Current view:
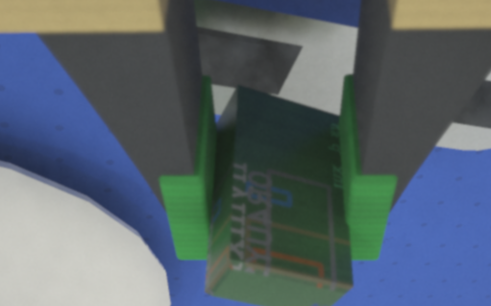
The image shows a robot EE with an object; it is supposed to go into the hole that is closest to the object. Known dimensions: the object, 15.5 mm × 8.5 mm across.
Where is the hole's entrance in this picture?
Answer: (236, 62)
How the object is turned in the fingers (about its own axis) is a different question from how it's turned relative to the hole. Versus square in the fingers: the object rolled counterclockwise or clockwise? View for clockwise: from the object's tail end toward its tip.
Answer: clockwise
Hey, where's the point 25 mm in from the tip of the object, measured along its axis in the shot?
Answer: (278, 269)
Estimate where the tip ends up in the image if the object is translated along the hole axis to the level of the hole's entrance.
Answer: (268, 59)
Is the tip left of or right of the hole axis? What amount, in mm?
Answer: right, 5 mm
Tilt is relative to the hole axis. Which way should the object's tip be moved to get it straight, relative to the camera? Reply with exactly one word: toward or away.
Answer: toward
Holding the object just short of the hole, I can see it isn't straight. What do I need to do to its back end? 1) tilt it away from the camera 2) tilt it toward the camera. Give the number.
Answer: 1
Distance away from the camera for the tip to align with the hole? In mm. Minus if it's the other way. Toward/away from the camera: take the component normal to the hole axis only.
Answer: -1
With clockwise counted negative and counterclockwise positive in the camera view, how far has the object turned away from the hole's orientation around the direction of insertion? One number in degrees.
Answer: -4°
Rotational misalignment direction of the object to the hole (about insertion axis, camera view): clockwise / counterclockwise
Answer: clockwise
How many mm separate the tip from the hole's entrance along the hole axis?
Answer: 11 mm
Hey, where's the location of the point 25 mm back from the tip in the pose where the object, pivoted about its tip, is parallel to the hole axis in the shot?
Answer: (303, 271)
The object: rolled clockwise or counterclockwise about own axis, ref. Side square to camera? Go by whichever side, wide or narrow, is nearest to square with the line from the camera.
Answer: clockwise
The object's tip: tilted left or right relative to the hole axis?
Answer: right
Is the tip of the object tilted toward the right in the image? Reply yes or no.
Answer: yes
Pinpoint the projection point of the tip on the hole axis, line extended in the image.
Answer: (243, 118)
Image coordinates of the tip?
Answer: (277, 116)
